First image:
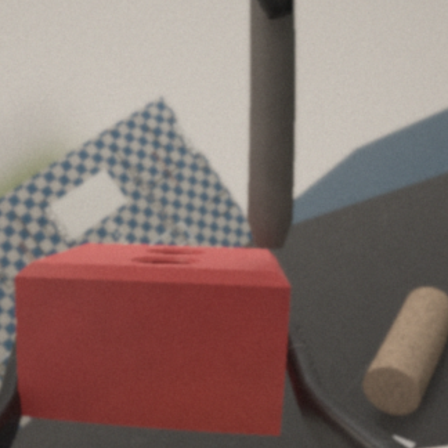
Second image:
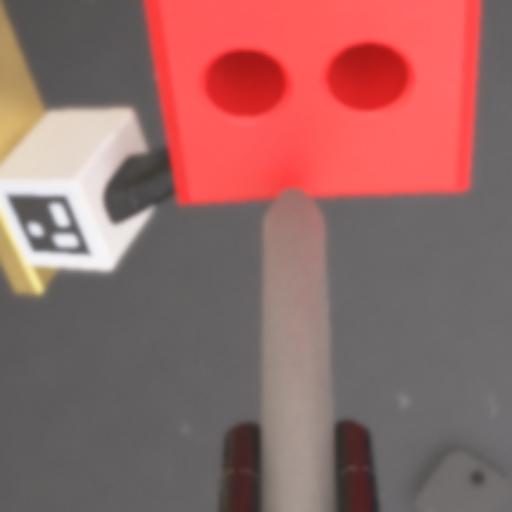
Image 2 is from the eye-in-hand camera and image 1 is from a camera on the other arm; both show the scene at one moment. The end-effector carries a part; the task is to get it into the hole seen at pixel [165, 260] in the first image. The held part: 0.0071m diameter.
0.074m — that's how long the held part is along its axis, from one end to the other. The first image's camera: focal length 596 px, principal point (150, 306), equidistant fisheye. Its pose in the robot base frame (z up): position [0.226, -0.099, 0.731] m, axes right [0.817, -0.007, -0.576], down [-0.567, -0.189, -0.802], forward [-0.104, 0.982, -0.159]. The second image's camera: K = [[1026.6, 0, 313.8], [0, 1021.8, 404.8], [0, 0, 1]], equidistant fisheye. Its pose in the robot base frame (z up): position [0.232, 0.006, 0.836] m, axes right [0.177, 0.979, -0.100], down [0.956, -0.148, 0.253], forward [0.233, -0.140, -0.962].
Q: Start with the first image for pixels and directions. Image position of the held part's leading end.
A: (268, 247)
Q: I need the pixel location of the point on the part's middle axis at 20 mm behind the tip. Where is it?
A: (272, 116)
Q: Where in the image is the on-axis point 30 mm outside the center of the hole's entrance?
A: (168, 58)
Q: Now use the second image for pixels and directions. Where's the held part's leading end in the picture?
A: (293, 201)
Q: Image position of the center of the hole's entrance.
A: (245, 87)
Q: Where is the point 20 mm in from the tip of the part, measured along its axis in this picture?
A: (295, 319)
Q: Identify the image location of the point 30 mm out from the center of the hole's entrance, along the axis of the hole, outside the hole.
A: (236, 265)
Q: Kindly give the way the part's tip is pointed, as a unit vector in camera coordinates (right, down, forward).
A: [-0.02, -0.77, 0.64]
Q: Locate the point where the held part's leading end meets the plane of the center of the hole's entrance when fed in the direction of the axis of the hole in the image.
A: (293, 190)
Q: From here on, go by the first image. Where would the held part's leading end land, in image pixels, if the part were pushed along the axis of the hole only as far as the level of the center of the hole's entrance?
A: (268, 260)
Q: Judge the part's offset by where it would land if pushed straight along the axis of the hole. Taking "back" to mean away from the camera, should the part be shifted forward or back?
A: forward
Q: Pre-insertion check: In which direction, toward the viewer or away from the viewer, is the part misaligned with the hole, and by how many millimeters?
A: Away from the viewer, 3.9 mm
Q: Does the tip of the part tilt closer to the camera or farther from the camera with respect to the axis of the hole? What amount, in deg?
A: 0°
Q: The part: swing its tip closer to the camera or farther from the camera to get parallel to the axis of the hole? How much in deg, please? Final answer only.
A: 0°
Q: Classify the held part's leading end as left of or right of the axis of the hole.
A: right
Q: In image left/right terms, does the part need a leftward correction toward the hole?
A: Yes
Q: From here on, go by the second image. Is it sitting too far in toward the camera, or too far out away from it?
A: Too far out away from it
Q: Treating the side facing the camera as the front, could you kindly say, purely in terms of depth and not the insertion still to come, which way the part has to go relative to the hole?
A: Toward the front
